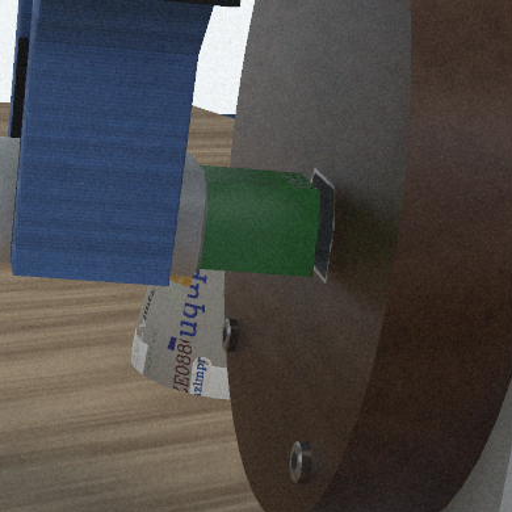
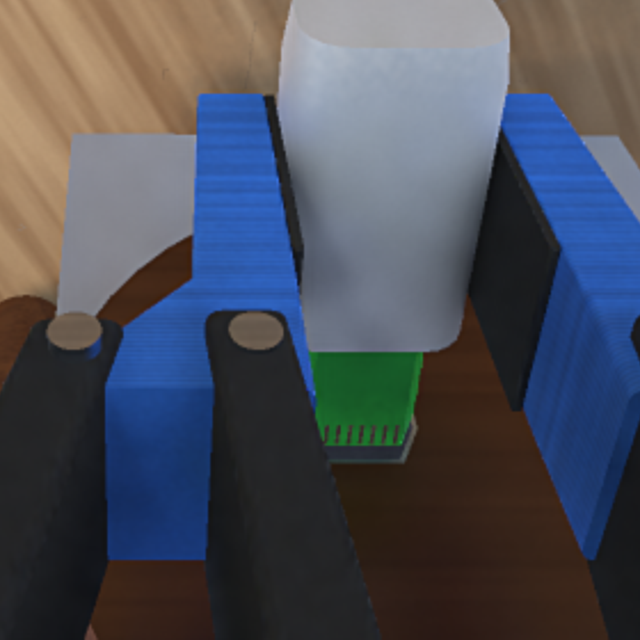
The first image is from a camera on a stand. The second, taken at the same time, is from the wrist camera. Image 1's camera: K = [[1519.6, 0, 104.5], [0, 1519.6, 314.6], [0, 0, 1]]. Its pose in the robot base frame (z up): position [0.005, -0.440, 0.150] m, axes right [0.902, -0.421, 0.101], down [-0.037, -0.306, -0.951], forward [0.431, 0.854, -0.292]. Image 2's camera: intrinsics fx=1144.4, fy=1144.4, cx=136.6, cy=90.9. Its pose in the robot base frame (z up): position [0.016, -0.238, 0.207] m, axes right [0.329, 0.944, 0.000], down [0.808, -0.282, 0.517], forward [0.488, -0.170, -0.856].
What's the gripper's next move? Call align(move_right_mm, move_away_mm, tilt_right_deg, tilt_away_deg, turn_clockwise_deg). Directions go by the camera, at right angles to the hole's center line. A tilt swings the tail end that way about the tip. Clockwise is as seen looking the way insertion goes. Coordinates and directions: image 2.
align(0.0, -0.1, 0, 0, 0)
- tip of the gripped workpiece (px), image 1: (305, 221)
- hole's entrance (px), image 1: (318, 222)
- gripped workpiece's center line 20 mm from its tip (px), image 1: (177, 212)
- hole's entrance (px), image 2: (344, 420)
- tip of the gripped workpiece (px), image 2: (345, 409)
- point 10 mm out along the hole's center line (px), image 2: (352, 365)
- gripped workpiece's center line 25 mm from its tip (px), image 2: (365, 262)
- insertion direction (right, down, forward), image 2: [0.00, 0.86, 0.52]
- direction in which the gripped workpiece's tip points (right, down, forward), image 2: [0.00, 0.86, 0.52]
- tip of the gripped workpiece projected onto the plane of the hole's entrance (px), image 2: (344, 419)
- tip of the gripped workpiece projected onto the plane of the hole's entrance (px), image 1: (318, 222)
